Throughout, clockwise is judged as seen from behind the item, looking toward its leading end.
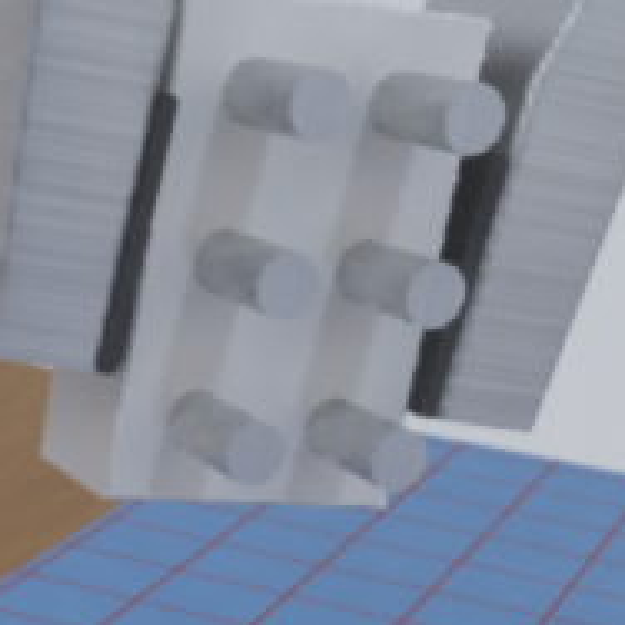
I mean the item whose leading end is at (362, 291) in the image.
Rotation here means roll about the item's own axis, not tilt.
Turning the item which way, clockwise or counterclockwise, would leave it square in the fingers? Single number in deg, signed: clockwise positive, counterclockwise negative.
-4
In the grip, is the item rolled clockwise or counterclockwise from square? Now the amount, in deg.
clockwise, 4°
